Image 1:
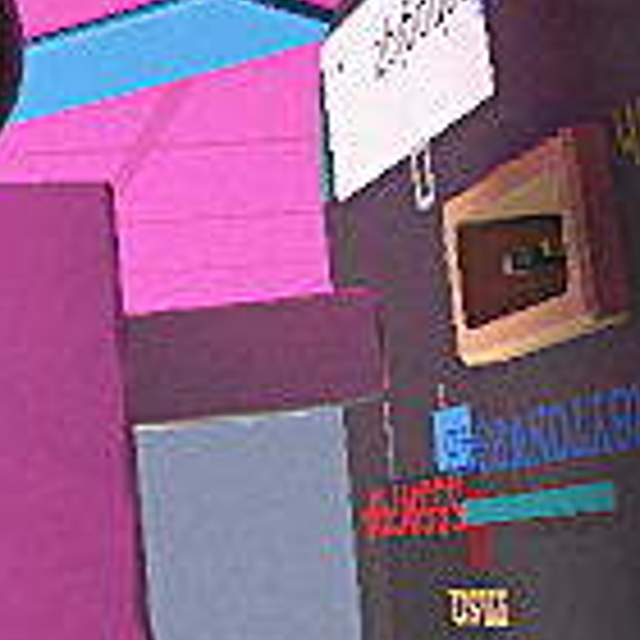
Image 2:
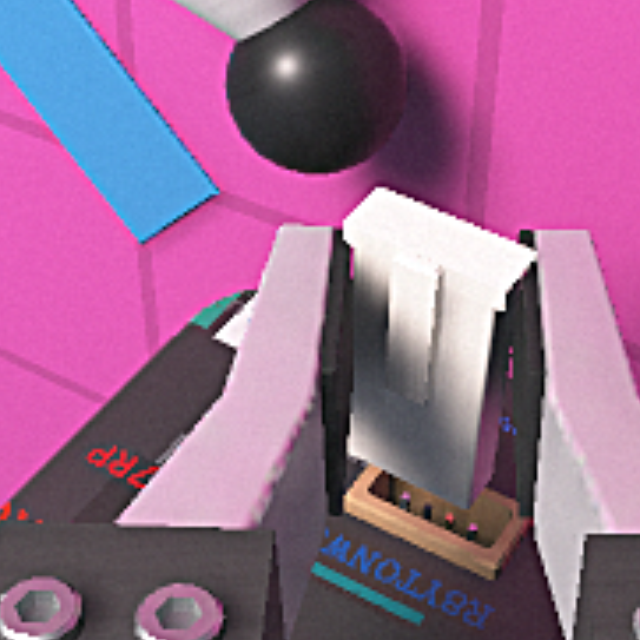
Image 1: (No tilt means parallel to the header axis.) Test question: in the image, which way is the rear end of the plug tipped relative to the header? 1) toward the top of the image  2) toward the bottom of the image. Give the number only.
2

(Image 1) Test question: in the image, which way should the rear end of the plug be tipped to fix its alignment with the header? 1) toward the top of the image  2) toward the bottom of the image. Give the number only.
1

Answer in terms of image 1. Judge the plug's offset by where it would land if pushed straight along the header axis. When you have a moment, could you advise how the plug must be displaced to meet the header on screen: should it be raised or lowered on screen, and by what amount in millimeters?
Raised, 4.0 mm
